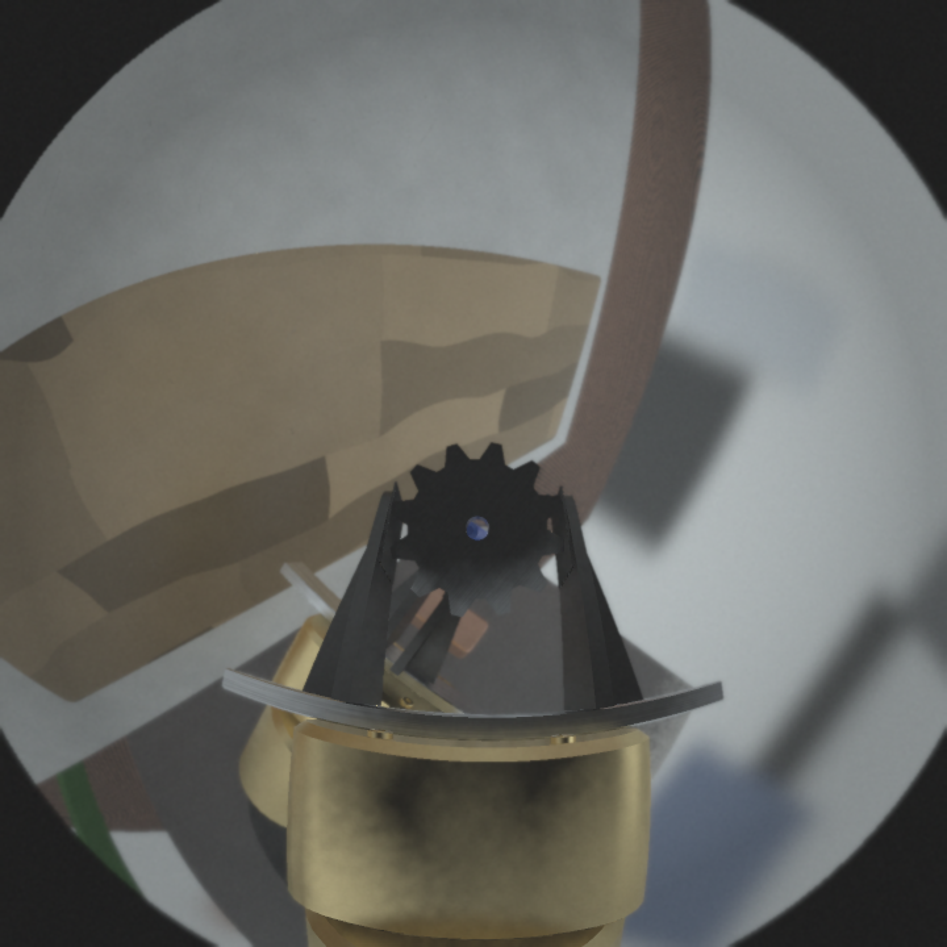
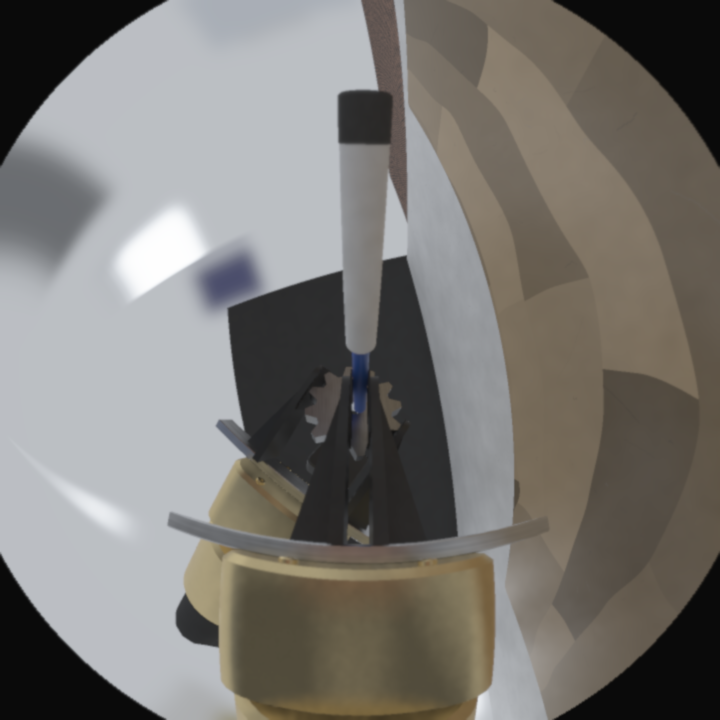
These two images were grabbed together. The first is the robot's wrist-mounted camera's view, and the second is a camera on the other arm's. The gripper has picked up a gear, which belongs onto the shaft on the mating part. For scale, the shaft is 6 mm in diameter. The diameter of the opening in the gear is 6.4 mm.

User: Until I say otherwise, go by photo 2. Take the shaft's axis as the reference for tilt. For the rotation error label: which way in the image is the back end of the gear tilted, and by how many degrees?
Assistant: Left, 6°
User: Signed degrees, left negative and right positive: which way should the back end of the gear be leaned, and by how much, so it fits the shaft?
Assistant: +6°
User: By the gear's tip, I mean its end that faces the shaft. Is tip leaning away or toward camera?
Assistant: toward
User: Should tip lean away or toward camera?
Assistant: away
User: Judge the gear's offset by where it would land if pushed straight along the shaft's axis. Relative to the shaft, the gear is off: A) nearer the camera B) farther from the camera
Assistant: B
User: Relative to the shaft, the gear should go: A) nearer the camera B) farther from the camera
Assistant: A
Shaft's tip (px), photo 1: (468, 530)
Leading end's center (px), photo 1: (477, 530)
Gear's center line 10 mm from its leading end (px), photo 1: (477, 528)
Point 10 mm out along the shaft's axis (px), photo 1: (463, 528)
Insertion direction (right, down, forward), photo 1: [0.13, 0.23, 0.96]
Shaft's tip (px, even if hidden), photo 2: (359, 408)
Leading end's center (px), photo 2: (354, 408)
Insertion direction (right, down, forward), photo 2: [0.01, -0.61, -0.79]
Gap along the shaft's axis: 3 mm
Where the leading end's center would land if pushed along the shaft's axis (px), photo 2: (354, 405)
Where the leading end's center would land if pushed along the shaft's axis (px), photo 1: (478, 530)
